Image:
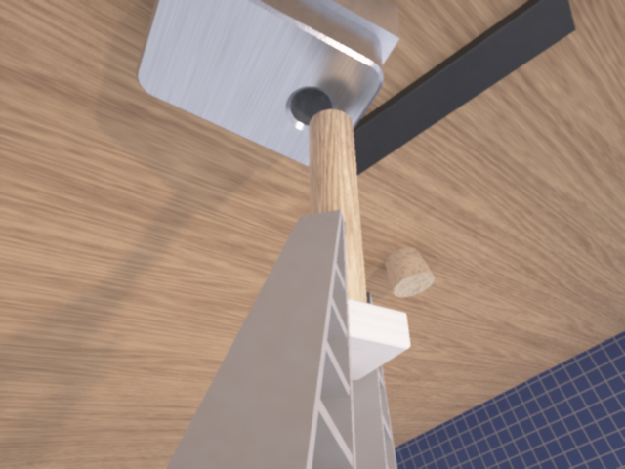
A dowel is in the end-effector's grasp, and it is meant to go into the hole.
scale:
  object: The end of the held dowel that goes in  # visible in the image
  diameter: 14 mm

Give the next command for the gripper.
Swing the dowel's back end 5° to the left and 10° nearer to the camera, pivoting on its tip. Shift the dowel 7 mm to the left. Then slide it straight in.
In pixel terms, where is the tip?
(330, 126)
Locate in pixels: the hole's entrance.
(310, 109)
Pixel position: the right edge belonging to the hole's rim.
(332, 112)
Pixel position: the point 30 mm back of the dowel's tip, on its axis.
(333, 198)
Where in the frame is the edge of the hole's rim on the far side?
(309, 128)
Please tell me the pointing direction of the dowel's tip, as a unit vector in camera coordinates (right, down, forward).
[-0.01, -0.81, 0.59]
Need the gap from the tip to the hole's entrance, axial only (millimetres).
9 mm
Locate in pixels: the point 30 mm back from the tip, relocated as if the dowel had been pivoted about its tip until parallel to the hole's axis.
(326, 185)
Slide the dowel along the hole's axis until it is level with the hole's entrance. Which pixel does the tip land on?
(331, 111)
